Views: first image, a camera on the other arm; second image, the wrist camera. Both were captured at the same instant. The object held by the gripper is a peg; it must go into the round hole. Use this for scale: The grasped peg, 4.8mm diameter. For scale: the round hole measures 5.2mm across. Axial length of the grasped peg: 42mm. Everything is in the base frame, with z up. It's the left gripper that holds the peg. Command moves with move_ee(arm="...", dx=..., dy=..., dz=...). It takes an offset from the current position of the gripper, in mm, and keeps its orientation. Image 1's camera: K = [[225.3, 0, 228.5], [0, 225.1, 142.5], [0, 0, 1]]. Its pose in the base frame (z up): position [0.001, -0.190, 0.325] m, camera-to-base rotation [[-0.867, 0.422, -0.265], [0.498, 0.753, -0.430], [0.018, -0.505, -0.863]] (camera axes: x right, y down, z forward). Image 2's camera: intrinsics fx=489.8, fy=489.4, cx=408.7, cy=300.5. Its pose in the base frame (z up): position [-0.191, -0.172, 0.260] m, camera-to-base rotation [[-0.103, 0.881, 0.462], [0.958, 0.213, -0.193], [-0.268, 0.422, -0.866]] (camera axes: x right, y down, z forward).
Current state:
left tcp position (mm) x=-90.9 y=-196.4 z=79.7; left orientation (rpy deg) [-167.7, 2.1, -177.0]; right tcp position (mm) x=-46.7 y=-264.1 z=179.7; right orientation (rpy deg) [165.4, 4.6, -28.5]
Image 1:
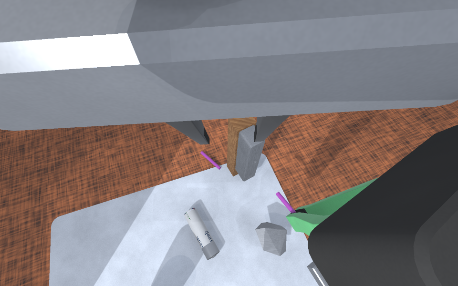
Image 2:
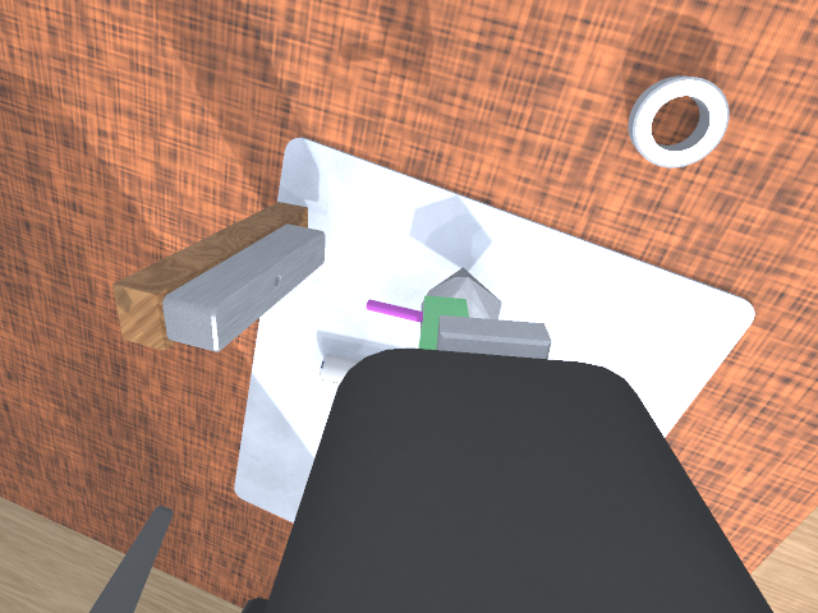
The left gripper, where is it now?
x=-90.9 y=-196.4 z=79.7
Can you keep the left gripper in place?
move_ee(arm="left", dx=0.0, dy=0.0, dz=0.0)
